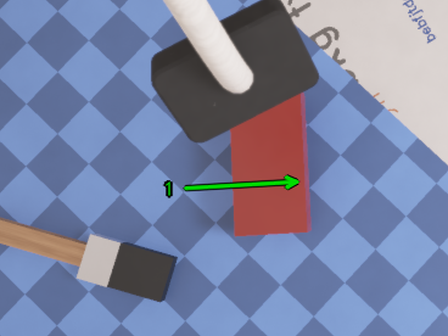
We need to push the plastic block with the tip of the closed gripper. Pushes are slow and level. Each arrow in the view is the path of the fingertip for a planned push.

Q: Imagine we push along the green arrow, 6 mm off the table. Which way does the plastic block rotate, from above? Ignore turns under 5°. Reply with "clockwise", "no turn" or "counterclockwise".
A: counterclockwise
